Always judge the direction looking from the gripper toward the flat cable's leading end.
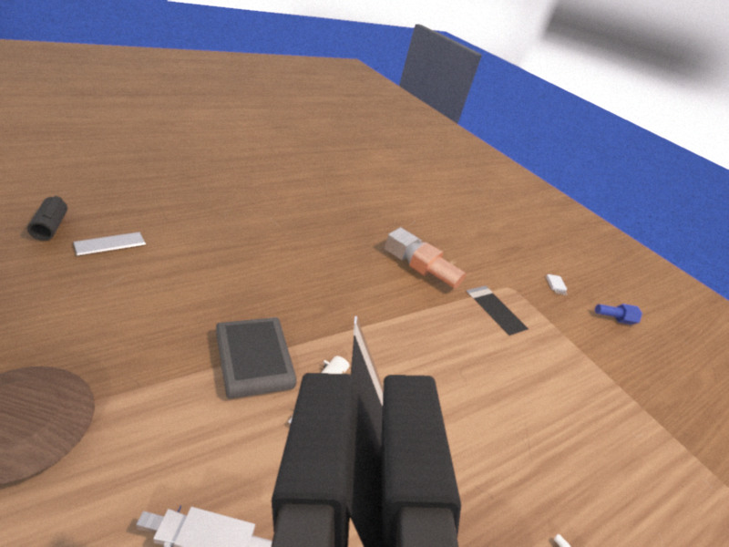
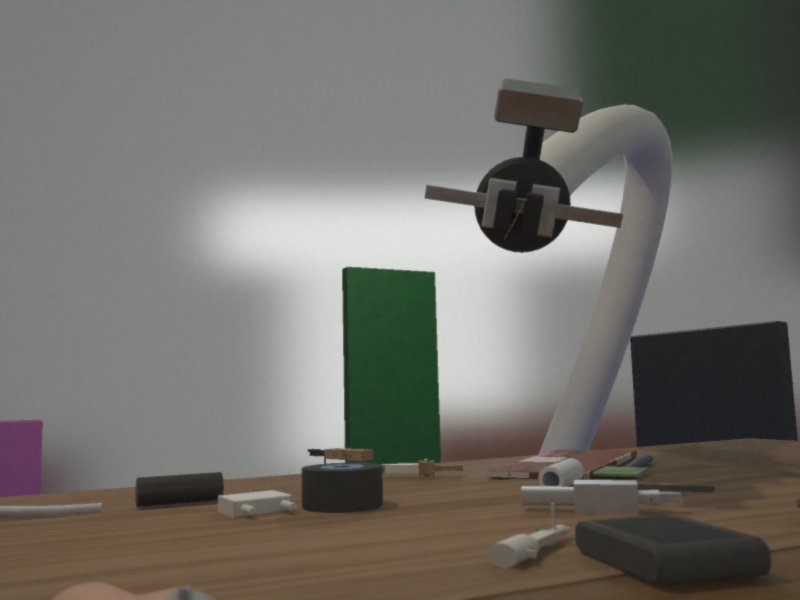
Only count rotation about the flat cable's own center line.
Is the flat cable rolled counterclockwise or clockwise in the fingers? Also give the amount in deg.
19° counterclockwise
